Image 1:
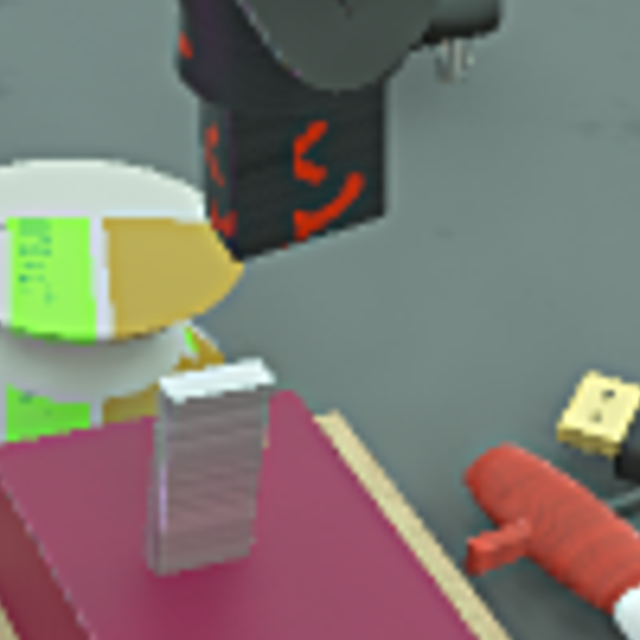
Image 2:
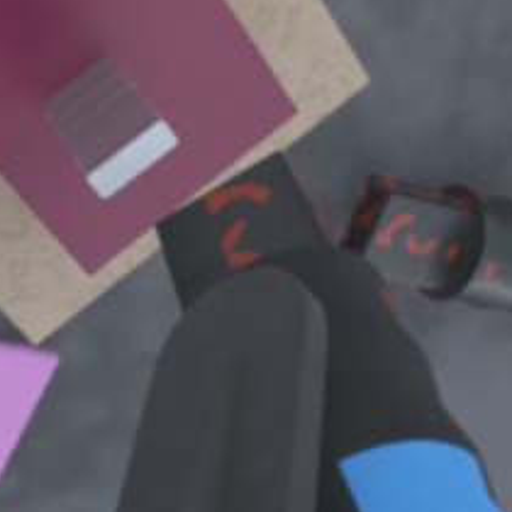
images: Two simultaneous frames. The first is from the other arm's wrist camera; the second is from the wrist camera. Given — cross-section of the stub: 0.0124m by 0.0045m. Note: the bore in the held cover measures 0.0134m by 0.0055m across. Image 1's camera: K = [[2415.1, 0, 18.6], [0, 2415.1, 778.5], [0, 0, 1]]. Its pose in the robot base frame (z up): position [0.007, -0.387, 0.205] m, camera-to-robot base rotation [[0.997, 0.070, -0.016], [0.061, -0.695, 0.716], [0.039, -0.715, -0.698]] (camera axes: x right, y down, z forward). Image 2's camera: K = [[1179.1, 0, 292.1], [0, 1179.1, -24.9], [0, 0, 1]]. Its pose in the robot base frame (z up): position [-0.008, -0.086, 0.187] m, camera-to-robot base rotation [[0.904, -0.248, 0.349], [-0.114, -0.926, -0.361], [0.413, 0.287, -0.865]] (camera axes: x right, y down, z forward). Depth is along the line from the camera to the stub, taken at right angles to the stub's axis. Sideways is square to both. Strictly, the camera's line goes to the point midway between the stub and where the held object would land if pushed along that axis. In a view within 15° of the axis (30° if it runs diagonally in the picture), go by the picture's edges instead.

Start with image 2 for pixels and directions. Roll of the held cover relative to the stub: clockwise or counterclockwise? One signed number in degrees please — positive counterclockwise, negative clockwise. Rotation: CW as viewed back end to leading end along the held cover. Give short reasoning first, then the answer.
Across its leading end, its midline runs from (170, 248) to (295, 172)
Matched to the stub, that would run from (171, 249) to (294, 171)
So it's rolled about 1° clockwise
=> -1

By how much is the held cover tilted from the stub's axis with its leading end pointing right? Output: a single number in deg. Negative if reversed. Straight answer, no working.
10

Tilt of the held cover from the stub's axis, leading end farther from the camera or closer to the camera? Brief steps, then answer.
If it were straight, the held cover would be seen about 36° from end-on
It's seen about 41° from end-on
Its back end leans 41 - 36 = 5° farther from the camera, so its leading end points closer to the camera
=> closer

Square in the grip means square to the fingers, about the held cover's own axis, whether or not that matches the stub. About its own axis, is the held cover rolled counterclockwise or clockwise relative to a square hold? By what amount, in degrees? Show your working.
Across its leading end, its midline runs from (170, 248) to (295, 172)
Square in the fingers, that would run from (175, 253) to (290, 166)
So it's rolled about 8° clockwise
=> clockwise, 8°
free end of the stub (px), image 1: (216, 380)
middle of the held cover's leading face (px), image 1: (294, 216)
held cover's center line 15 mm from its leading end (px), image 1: (292, 96)
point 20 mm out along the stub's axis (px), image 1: (234, 222)
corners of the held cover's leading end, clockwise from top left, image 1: (201, 214), (352, 167), (388, 218), (235, 266)
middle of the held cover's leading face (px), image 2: (233, 210)
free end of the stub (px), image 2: (132, 159)
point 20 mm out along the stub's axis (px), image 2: (183, 231)
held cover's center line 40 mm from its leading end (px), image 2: (346, 480)
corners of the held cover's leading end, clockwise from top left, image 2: (151, 223), (278, 146), (311, 197), (189, 271)
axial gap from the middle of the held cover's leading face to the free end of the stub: 20.6 mm
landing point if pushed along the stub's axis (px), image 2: (176, 139)
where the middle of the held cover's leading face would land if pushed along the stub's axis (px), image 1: (272, 379)

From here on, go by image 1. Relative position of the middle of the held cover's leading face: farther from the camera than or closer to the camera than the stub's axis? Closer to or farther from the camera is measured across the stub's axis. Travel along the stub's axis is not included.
farther

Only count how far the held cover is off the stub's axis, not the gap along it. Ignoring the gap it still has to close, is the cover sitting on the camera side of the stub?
No
